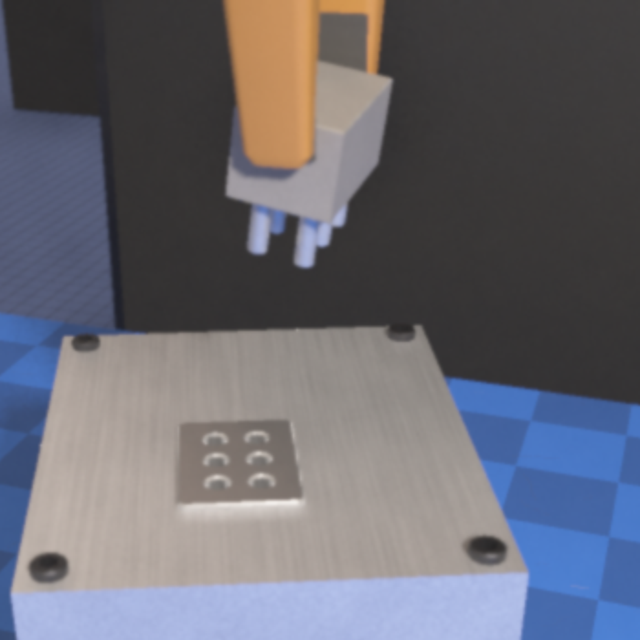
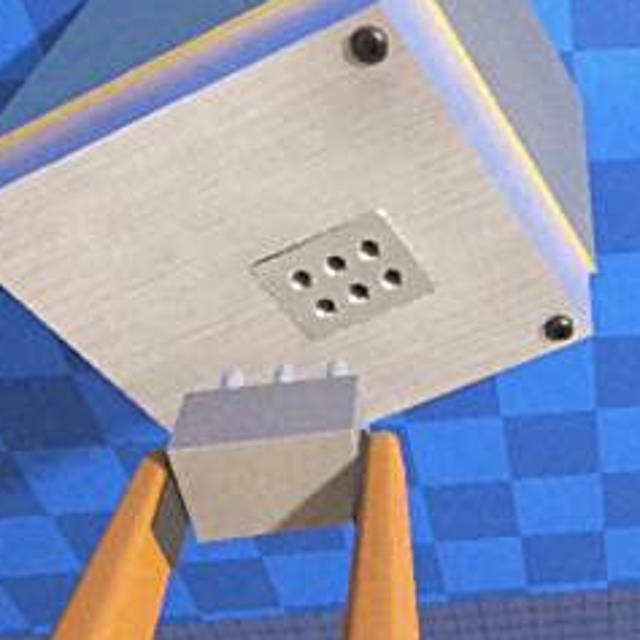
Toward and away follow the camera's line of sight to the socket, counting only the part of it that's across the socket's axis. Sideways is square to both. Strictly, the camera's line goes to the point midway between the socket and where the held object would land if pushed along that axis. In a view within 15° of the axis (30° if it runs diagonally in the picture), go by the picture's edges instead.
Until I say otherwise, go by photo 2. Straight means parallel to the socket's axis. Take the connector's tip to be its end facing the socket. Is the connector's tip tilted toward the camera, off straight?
No.

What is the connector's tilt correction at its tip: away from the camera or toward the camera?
The tip needs 10° toward the camera.

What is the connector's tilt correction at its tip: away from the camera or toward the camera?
The tip needs 10° toward the camera.

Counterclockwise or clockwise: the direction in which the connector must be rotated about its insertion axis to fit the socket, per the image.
counterclockwise

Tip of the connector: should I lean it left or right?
Right.

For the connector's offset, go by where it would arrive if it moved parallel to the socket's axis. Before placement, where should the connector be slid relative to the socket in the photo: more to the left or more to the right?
It should be slid more to the right.

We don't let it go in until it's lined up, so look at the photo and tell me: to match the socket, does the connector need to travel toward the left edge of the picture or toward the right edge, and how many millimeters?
Toward the right edge, 5 mm

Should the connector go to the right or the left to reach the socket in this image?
The right

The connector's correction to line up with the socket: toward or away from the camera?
Away

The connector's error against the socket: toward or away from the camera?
Toward

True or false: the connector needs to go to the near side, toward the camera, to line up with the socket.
False
